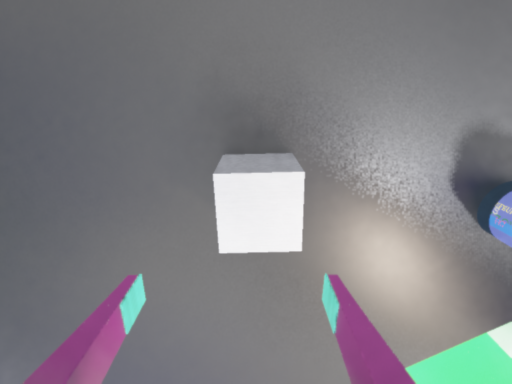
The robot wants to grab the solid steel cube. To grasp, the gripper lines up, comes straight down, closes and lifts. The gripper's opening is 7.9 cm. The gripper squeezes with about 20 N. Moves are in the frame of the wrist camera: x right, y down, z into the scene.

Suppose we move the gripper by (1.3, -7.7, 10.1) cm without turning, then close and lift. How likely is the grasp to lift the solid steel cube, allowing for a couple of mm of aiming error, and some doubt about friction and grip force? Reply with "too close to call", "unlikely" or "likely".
unlikely

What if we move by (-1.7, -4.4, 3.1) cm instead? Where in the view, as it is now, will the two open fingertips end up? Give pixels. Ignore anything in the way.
(136, 188) and (279, 188)

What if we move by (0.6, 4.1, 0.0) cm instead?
(156, 381) and (336, 380)

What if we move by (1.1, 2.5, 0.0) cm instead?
(168, 343) and (348, 343)

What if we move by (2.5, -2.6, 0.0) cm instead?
(200, 226) and (380, 226)
